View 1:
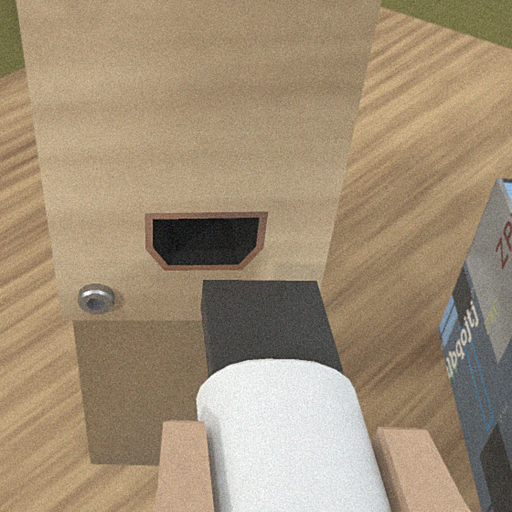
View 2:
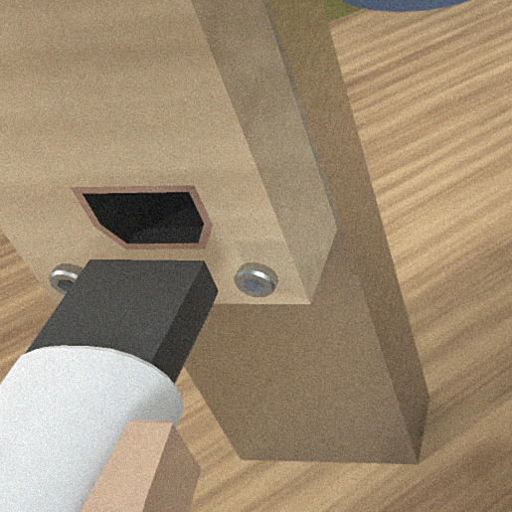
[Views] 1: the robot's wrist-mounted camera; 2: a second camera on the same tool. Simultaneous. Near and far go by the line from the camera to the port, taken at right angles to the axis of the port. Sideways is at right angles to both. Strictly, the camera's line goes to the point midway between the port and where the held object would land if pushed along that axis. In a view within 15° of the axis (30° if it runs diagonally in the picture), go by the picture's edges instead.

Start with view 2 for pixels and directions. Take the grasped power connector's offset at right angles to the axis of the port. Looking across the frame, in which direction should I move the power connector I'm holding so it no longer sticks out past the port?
To the left.
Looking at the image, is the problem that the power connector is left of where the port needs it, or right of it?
It's right of it.
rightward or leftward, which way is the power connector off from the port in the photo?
rightward
